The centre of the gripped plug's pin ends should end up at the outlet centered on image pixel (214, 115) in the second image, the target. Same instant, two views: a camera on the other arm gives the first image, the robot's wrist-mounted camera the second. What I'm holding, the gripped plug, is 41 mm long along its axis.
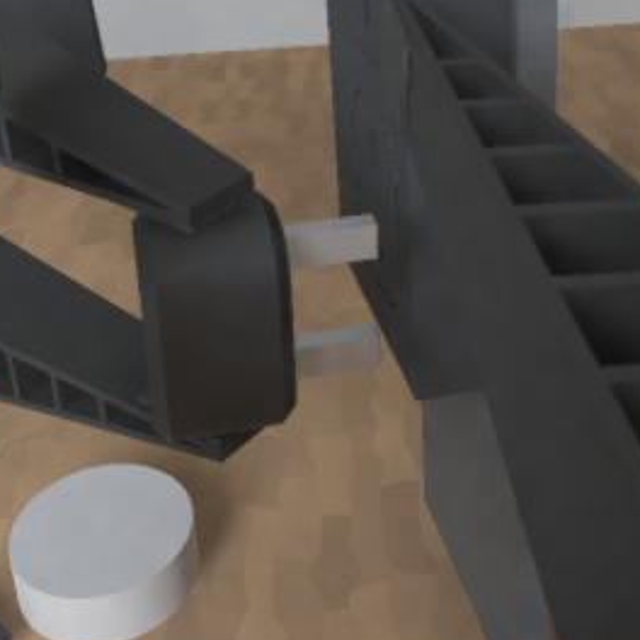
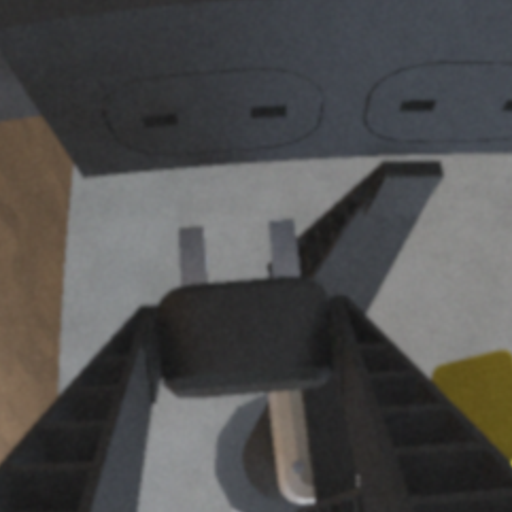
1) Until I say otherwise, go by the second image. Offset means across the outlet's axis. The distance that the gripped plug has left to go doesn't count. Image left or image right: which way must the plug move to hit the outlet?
Image left

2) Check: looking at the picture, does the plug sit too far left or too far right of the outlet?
Too far right

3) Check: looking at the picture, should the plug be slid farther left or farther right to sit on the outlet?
Farther left

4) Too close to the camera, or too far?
Too far.
